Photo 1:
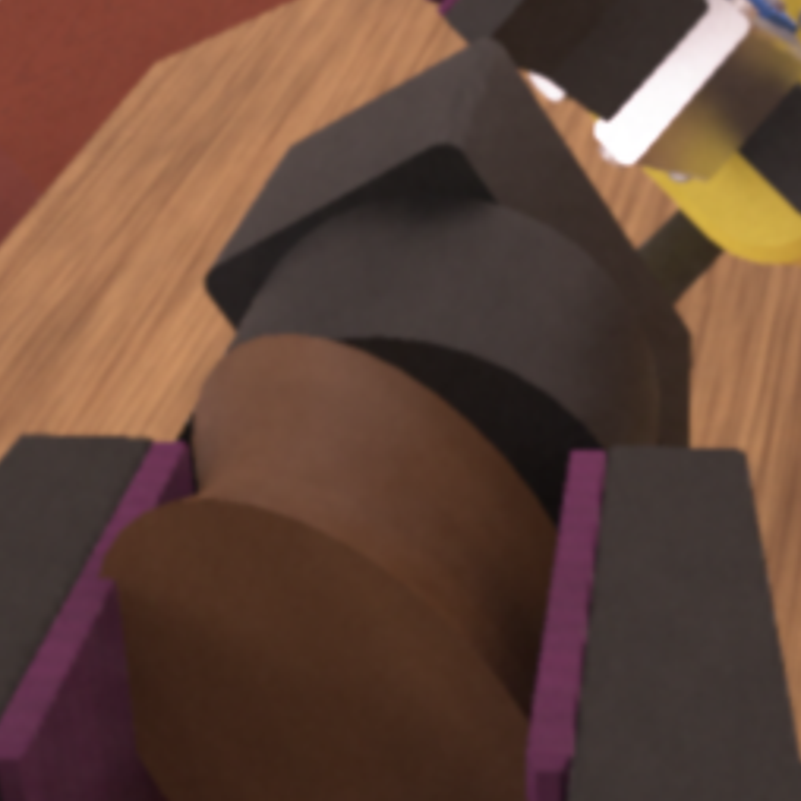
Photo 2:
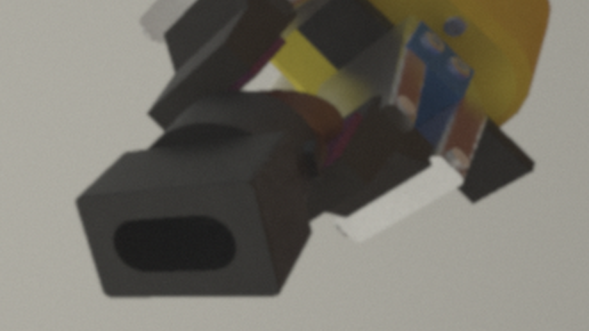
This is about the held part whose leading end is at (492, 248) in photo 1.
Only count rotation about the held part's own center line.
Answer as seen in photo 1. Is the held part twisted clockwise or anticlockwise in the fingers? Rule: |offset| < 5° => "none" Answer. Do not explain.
anticlockwise
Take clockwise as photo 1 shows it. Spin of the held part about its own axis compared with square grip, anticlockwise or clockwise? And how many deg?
anticlockwise, 31°
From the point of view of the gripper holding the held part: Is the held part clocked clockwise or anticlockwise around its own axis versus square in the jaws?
anticlockwise
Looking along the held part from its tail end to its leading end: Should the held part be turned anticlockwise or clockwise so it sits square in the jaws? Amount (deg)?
clockwise, 31°
